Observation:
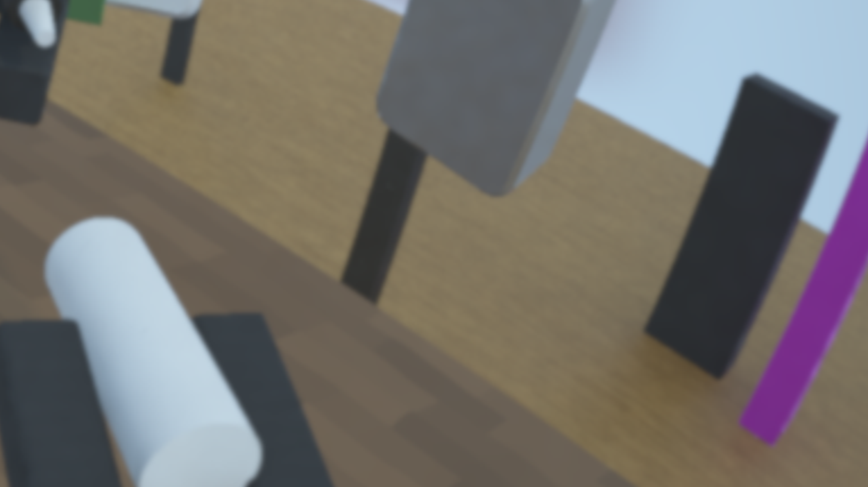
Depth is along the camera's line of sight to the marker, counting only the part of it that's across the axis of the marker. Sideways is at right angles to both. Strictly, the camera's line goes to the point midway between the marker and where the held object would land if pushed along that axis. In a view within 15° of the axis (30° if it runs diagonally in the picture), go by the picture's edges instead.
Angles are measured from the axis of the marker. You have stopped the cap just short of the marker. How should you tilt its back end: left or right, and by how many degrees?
Left, 6.9°
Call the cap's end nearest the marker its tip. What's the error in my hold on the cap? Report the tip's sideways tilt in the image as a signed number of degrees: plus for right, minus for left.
-6.9°
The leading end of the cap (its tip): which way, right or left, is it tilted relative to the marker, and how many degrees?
Left, 6.9°
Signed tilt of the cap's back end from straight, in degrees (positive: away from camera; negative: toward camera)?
-8.5°
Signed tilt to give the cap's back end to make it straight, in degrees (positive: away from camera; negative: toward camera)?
+8.5°
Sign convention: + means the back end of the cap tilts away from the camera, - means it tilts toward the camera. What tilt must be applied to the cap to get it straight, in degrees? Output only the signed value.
+8.5
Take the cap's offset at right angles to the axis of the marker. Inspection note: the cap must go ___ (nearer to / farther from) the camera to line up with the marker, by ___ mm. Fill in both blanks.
Nearer to, 15 mm
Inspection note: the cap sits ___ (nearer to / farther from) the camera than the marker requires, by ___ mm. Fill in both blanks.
Farther from, 15 mm
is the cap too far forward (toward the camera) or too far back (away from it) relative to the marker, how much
too far back, 15 mm
